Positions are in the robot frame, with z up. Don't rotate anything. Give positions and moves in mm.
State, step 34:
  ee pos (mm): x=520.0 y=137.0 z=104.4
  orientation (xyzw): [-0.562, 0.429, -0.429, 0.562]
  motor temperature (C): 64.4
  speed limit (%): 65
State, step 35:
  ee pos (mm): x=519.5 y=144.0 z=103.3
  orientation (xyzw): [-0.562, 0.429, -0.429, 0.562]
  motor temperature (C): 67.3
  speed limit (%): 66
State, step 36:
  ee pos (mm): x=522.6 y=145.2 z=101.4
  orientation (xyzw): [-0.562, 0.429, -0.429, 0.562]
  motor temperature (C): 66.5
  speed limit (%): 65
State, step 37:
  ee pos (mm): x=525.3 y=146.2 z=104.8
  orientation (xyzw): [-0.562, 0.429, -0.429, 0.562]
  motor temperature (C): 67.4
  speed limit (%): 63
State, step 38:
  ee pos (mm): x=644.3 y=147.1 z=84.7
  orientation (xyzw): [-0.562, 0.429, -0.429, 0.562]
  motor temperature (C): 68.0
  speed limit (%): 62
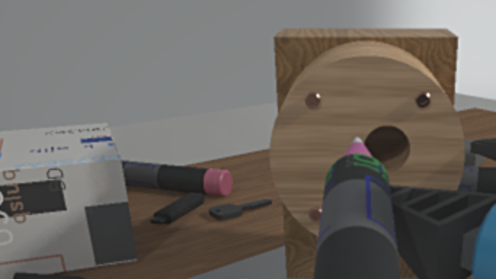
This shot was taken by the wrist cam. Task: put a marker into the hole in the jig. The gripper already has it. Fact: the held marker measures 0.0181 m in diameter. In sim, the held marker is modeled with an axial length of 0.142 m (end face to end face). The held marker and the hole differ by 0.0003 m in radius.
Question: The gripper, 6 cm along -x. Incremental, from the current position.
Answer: x=-60.0 y=0.0 z=0.0
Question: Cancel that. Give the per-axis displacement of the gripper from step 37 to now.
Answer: x=119.0 y=0.9 z=-20.1
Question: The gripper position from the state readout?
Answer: x=644.3 y=147.1 z=84.7
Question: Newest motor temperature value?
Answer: 68.0 C
